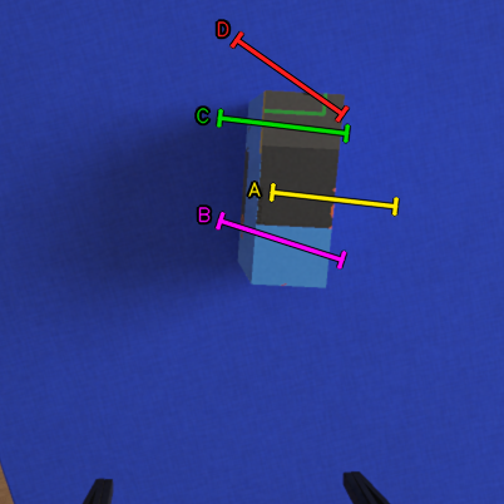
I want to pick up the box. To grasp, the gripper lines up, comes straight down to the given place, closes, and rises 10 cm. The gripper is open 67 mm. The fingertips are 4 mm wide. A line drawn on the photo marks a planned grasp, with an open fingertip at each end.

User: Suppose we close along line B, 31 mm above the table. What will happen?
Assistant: It's held firmly, and lifts cleanly.
